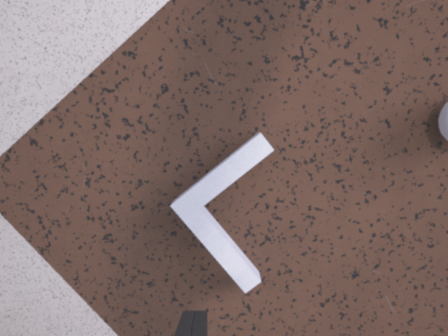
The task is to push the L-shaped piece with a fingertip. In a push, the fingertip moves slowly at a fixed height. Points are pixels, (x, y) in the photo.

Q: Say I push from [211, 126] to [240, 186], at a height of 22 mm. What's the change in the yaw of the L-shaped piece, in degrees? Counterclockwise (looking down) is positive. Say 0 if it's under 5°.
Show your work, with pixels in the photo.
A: In the photo, it goes mostly down.
The center of mass is at [222, 210].
The push's line passes right of the center of mass.
Pushing down, right of the center of mass, turns it clockwise.
Answer: -17
